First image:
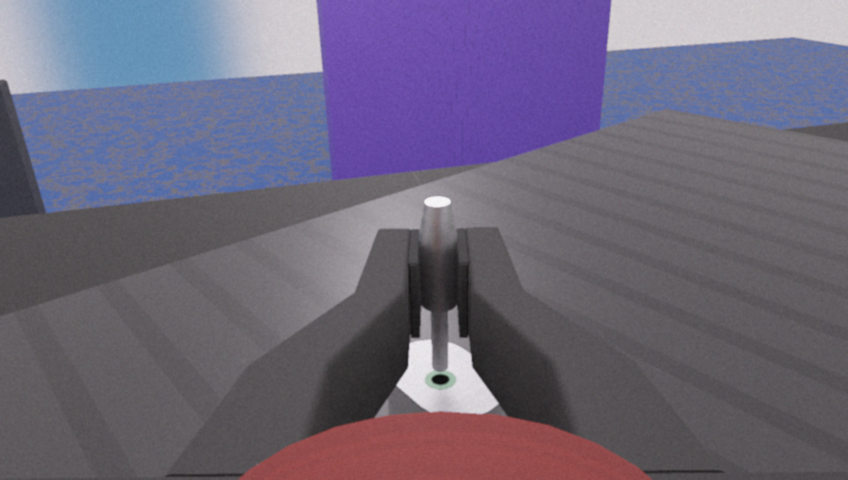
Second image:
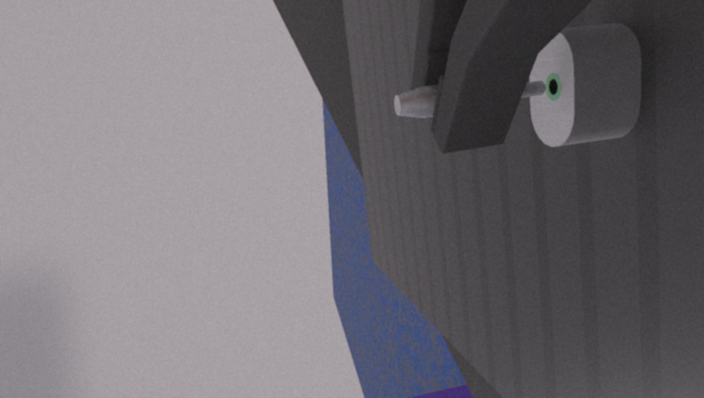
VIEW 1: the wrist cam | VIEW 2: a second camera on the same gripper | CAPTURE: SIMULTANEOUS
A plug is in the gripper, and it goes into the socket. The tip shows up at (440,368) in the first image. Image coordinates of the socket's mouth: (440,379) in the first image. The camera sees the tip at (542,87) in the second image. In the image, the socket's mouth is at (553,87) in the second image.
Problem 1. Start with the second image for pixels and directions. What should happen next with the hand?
It's lined up and straight, so guide it straight in.
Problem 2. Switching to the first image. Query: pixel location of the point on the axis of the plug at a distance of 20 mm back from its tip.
(439,295)
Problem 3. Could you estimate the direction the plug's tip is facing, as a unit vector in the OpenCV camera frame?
[0.02, 0.91, 0.42]
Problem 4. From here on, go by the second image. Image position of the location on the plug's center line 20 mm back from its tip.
(476,95)
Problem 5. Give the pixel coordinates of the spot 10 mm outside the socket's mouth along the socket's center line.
(520,90)
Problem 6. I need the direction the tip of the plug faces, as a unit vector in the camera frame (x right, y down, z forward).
[0.97, -0.15, 0.19]
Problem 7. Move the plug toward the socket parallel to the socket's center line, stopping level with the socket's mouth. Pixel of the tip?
(553,86)
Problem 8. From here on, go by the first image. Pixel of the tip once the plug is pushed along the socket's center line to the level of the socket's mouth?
(440,380)
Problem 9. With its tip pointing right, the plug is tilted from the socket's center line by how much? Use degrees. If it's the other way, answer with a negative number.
0
